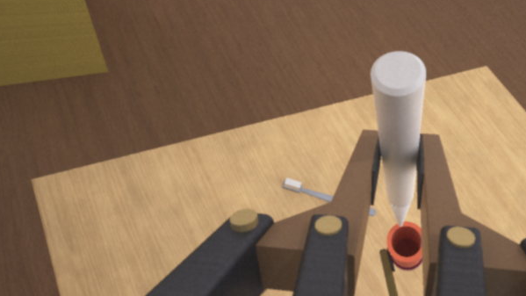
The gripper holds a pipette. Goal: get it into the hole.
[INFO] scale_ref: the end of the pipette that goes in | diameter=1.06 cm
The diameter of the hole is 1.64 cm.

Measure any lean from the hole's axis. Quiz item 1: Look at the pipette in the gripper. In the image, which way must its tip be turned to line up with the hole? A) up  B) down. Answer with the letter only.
A
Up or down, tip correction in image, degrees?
Up 3°
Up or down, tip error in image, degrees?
Down 3°
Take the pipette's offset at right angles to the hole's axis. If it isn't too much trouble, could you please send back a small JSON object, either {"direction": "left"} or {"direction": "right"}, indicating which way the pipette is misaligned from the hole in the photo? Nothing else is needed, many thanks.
{"direction": "left"}
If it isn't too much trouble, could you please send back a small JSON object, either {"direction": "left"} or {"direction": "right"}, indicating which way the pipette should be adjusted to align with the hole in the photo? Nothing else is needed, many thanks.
{"direction": "right"}
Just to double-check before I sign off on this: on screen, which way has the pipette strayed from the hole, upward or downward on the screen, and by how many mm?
Upward, 8.5 mm
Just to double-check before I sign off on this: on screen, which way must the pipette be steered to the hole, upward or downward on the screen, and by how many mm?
Downward, 8.5 mm
